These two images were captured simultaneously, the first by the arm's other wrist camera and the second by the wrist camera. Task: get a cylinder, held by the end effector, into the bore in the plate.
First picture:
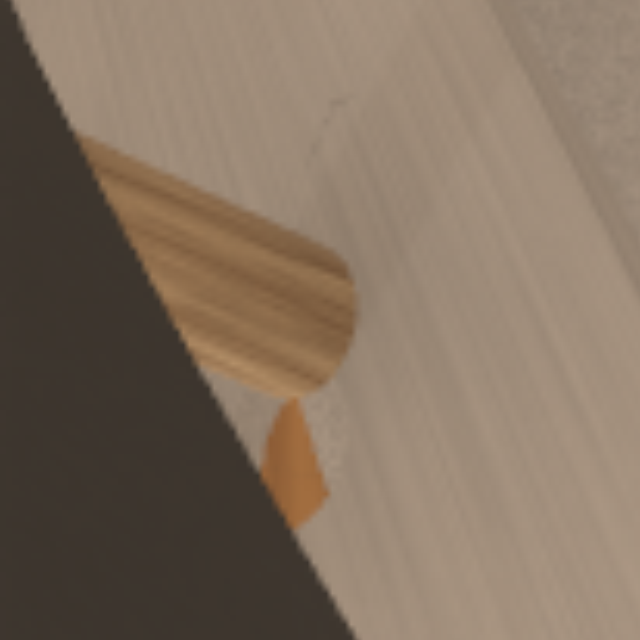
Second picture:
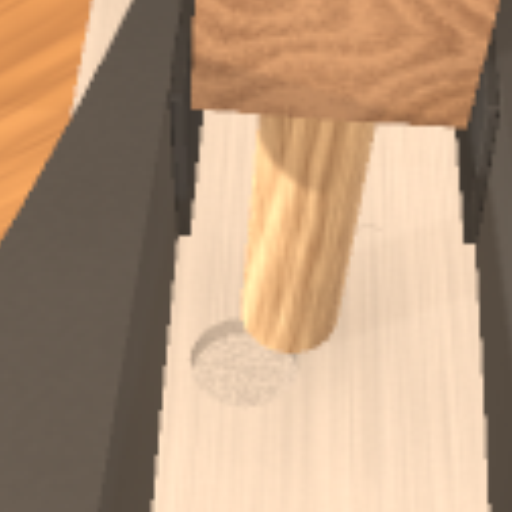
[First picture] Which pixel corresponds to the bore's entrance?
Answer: (283, 442)

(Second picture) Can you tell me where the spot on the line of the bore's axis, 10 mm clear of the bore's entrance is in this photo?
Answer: (244, 308)

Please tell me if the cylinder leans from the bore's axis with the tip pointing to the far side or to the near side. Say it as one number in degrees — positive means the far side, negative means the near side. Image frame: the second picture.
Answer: 4.3

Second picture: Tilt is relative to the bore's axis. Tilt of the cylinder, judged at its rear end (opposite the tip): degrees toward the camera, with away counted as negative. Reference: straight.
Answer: 4.3°

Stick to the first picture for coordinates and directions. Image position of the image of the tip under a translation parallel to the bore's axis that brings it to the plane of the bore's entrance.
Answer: (303, 322)

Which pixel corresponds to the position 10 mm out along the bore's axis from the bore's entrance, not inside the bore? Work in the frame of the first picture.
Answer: (160, 389)

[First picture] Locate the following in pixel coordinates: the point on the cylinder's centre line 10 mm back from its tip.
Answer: (184, 270)

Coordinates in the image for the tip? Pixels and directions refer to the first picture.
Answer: (296, 319)

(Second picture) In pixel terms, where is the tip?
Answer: (289, 311)

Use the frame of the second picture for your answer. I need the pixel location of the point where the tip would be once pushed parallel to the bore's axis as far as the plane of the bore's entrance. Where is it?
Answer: (289, 314)

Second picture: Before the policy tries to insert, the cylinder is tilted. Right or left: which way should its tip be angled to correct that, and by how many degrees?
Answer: Right, 2.6 degrees

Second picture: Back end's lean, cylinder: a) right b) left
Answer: a

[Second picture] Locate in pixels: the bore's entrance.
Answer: (244, 361)

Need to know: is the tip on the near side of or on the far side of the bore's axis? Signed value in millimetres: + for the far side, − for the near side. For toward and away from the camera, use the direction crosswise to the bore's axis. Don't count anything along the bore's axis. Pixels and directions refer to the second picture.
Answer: 6.2

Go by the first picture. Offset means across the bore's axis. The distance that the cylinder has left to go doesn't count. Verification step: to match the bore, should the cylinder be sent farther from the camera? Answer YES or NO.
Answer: NO

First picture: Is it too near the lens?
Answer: No

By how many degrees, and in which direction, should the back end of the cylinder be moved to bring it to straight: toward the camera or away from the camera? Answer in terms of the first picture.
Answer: 5.0°, away from the camera

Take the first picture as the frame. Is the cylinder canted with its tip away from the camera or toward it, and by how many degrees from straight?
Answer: Tip away from the camera, 5.0°

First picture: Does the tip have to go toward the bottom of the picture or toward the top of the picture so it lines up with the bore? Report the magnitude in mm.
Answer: 7.5 mm down

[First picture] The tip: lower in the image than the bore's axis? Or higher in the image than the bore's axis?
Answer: higher
